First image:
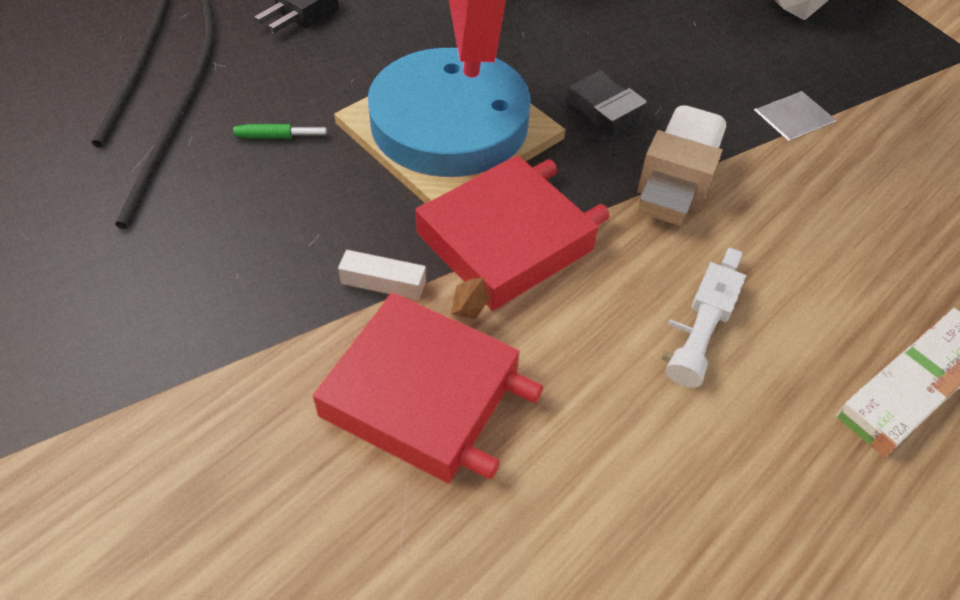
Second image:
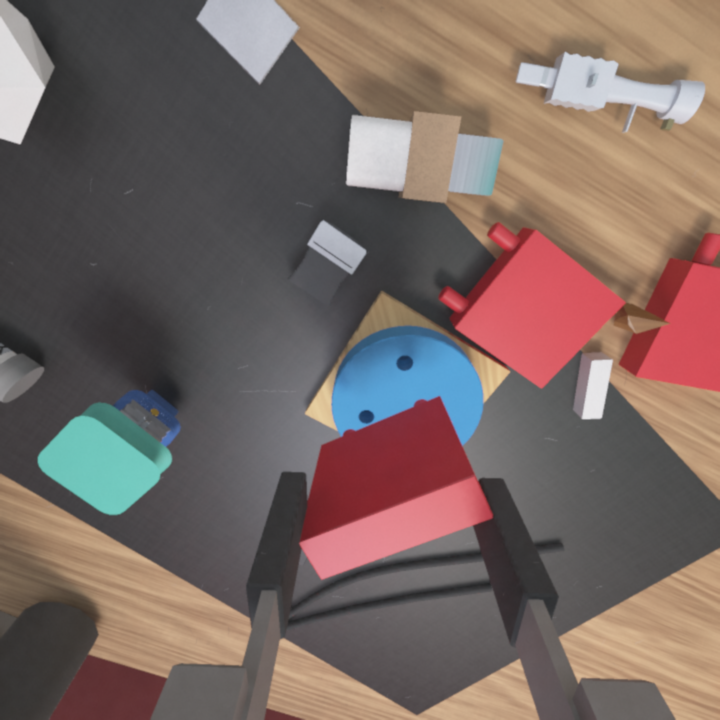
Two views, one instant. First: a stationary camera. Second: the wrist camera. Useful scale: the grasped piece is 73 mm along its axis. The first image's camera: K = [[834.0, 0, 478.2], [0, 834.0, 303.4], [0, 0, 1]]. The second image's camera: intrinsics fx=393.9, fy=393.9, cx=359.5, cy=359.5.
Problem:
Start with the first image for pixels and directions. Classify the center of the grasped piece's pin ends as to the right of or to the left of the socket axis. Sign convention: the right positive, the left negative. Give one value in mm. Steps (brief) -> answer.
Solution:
Tip at [466, 47], socket at [475, 86]
Gap along the axis ≈ 21.2 mm
Pushed straight in, it lands at [465, 83]
Its miss has a component of 9.7 px to the left
Scale that way ≈ 2.0 px/mm
Offset = 9.7 / 2.0 = 4.8 mm
Answer: -4.8

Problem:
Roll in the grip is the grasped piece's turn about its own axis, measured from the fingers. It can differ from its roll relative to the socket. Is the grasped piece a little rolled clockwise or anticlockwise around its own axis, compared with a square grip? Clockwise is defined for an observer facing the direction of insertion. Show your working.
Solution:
Across its tip, its midline runs from [458, 47] to [474, 48]
Square in the fingers, that would run from [458, 45] to [473, 50]
So it's rolled about 27° anticlockwise
Answer: anticlockwise

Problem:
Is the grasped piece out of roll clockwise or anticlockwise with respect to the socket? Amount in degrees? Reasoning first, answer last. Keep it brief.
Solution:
Across its tip, its midline runs from [458, 47] to [474, 48]
Matched to the socket, that would run from [460, 50] to [472, 45]
So it's rolled about 33° clockwise
Answer: clockwise, 33°

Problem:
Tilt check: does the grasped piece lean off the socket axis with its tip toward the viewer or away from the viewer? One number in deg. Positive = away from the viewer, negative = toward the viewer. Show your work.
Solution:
If it were straight, the grasped piece would be seen about 54° from end-on
It's seen about 53° from end-on
Its back end leans 54 - 53 = 1° toward the viewer, so its tip points away from the viewer
Answer: 1

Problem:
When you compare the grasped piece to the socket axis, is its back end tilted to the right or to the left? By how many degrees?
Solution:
right, 6°

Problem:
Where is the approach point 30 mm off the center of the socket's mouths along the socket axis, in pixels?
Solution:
[476, 34]

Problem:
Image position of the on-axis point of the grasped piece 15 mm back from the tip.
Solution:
[469, 21]

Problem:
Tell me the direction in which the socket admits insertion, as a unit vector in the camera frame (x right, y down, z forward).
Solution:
[-0.02, 0.60, 0.80]

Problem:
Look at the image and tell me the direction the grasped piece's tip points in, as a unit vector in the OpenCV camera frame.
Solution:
[-0.13, 0.58, 0.81]

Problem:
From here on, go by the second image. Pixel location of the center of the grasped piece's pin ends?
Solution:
[385, 421]

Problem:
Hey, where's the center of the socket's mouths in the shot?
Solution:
[384, 390]

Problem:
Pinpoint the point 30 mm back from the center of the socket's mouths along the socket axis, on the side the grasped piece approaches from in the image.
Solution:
[387, 421]

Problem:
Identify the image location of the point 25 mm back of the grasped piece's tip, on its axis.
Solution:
[387, 447]

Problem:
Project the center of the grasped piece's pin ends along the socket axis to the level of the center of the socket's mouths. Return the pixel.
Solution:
[383, 399]

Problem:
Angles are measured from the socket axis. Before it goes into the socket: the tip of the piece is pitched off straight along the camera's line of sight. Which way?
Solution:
Away from the lens

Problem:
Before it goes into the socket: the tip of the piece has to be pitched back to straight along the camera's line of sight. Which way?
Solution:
Toward the lens
